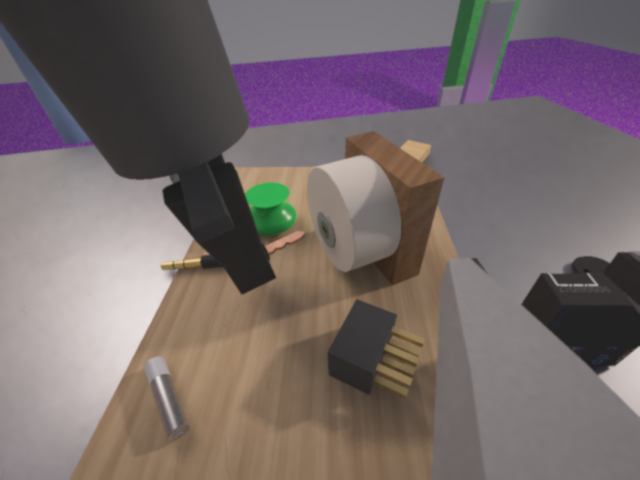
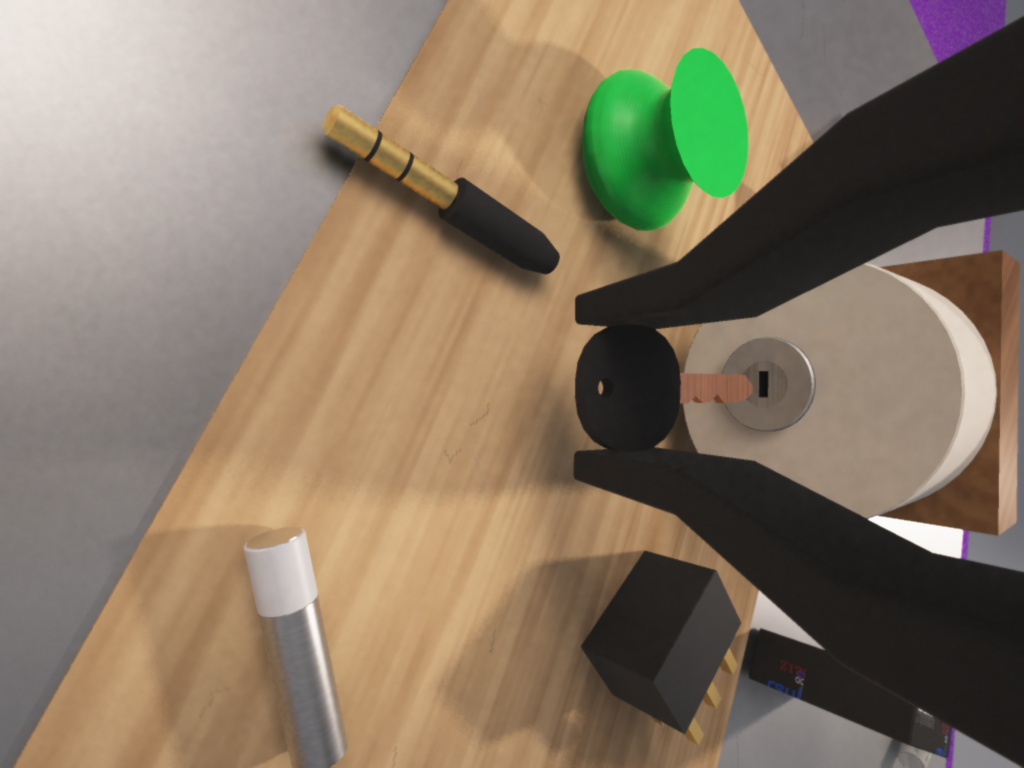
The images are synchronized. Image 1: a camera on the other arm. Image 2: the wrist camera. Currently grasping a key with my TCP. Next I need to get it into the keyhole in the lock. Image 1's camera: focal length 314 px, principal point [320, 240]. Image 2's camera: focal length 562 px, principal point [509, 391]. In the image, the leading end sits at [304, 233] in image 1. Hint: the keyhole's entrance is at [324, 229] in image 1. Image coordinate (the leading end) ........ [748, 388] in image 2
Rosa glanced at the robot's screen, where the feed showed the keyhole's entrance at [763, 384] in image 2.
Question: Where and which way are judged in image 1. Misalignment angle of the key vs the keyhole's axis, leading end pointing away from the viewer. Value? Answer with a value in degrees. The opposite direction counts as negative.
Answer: -6

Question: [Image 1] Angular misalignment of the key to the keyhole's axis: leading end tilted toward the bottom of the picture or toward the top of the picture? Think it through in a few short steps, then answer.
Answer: Leading end at [304, 233]
20 mm back along its center line: [275, 246]
If it were straight, that would be at [274, 242]
The difference has a component of 3.8 px toward the bottom of the picture
At about 1.57 px/mm, that's 3.8 / 1.57 = 2.4 mm
Its back end leans asin(2.4 / 20) = 7° that way, so its leading end points toward the top of the picture
Answer: up

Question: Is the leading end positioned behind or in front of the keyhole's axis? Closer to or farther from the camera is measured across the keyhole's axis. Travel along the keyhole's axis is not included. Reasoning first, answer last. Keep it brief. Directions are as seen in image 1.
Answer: Image 1: leading end at [304, 233], keyhole at [324, 229]
Image 2: leading end at [748, 388], keyhole at [763, 384]
Let g be the gap along the axis, d the offset away from image 1's camera, and s the offset downward in image 1
s ≈ -1.9 mm
In image 1 it looks 13.7 mm out along the axis: 0.95 g + 0.32 d = 13.7
In image 2 it looks 1.3 mm across the axis (down is positive): -0.73 d + 0.69 s = 1.3
Solving: g = 15.6 mm, d = -3.6 mm
Answer: in front

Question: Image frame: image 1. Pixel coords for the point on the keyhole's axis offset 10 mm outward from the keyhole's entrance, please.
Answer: [311, 234]

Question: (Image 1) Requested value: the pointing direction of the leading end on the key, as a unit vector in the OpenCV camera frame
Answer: [0.89, -0.42, 0.18]

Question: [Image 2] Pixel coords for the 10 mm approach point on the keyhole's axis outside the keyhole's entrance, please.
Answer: [745, 383]

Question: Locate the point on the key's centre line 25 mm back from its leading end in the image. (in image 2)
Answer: [677, 388]

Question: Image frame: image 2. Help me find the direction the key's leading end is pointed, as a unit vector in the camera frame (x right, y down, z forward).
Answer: [0.87, 0.00, 0.50]

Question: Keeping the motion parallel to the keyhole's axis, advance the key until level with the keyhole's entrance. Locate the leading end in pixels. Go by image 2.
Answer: [777, 389]

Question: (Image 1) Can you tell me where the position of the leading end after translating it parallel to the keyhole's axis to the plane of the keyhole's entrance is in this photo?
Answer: [325, 226]

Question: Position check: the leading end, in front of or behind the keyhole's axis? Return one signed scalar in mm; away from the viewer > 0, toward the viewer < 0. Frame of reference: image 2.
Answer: -3.8
